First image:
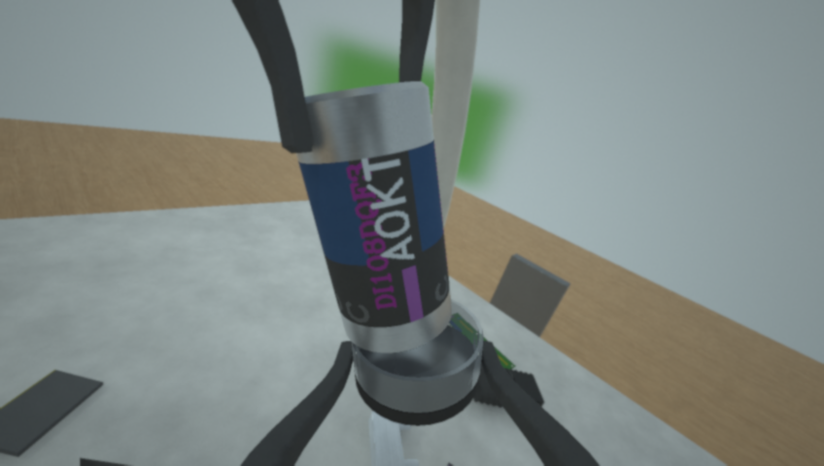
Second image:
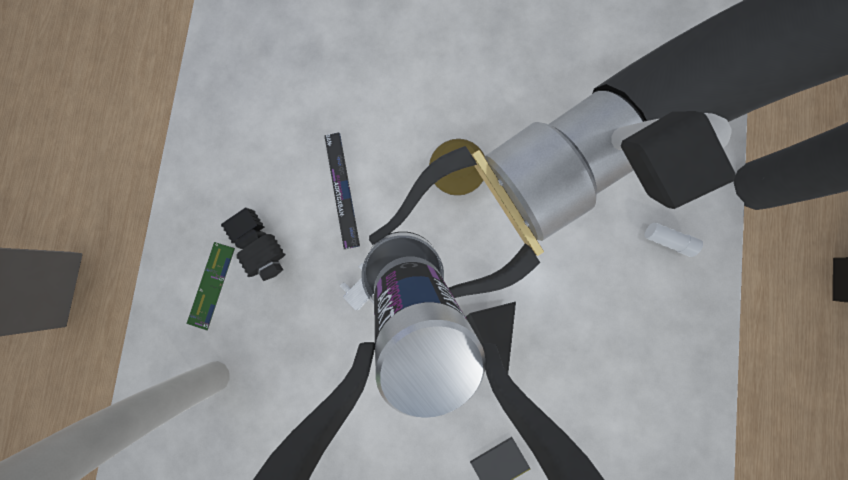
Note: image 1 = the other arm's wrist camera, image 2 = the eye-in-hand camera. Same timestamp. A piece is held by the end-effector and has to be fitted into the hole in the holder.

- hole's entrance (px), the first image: (417, 328)
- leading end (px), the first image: (398, 316)
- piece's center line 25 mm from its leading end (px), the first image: (389, 269)
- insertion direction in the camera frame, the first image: [0.00, 0.92, 0.38]
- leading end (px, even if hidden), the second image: (408, 288)
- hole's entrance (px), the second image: (403, 276)
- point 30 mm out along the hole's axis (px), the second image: (403, 288)
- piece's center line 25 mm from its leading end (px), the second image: (413, 303)
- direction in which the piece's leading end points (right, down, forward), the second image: [-0.15, -0.24, 0.96]
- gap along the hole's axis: 5.9 mm
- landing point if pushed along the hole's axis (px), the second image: (408, 286)
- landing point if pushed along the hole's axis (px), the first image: (398, 326)
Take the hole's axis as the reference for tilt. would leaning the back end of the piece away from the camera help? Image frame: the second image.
no
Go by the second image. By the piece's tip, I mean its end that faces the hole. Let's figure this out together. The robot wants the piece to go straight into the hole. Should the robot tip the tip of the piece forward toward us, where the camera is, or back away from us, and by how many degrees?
Back away from us, 6 degrees.
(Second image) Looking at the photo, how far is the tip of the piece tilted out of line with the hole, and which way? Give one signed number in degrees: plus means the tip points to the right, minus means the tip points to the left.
-5°
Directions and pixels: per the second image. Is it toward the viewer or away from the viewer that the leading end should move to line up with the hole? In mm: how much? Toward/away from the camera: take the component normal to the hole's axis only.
toward, 7.8 mm
